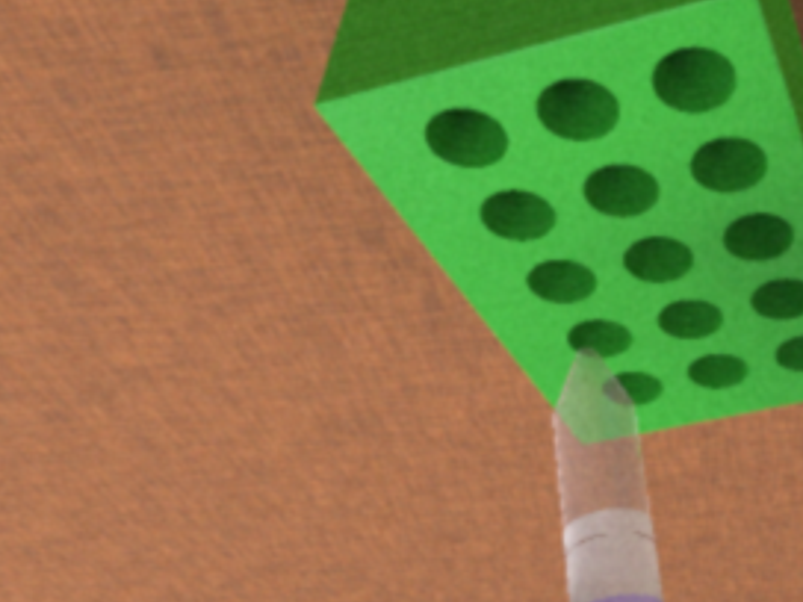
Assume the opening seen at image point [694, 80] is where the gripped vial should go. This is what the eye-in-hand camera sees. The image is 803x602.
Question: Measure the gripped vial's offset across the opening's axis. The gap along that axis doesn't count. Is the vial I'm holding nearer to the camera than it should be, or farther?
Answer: It's farther than it should be.
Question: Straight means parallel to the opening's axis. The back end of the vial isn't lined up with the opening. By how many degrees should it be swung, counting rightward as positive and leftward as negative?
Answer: -8°
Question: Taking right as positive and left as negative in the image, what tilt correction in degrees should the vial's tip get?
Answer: 8°
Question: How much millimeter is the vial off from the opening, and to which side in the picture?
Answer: 16.3 mm to the left
